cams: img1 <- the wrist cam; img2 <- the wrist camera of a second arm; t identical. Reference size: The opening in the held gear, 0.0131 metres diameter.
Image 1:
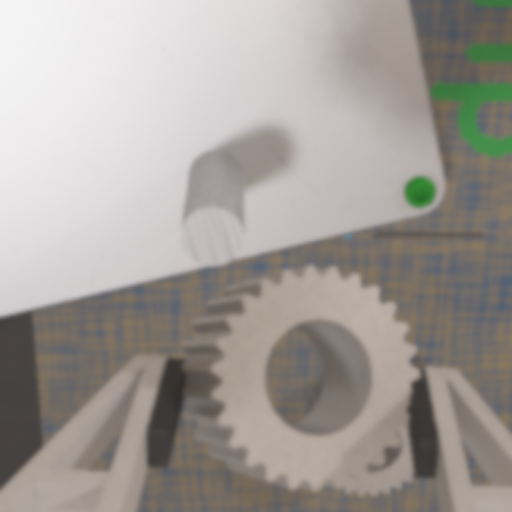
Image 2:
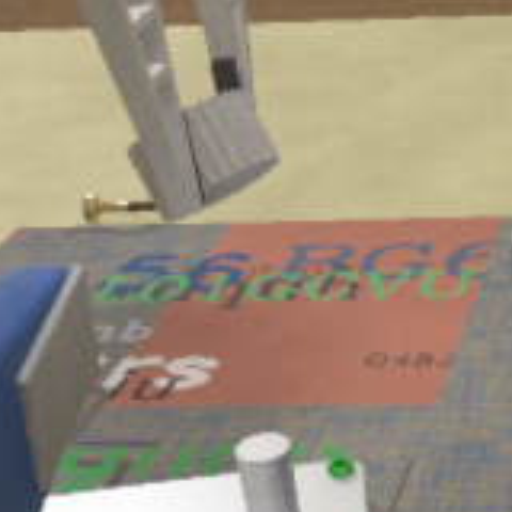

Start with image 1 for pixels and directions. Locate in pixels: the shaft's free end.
(212,237)
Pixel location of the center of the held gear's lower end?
(275,376)
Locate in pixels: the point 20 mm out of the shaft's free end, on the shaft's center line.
(208,289)
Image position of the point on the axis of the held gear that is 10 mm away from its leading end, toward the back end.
(304,376)
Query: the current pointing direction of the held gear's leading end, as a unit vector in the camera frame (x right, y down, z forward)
[-0.38, 0.09, 0.92]
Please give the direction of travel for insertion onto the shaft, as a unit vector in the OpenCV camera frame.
[-0.07, -0.41, 0.91]
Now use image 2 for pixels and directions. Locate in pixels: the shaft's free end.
(262,447)
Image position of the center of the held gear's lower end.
(222,190)
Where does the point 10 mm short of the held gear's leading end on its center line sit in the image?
(197,145)
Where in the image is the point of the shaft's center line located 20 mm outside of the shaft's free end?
(248,357)
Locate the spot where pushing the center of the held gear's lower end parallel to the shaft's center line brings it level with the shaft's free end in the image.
(260,423)
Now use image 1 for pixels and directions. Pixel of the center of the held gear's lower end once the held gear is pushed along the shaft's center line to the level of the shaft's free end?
(268,220)
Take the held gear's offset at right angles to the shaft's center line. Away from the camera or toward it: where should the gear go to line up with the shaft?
Away from it
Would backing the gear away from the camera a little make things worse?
No
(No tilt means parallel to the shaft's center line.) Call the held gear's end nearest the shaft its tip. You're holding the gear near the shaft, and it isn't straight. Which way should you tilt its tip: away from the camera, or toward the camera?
toward
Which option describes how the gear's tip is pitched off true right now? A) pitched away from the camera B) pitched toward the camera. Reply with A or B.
A
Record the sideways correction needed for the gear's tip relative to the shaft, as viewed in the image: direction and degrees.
Right, 18°
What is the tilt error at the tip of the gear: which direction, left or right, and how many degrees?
Left, 18°
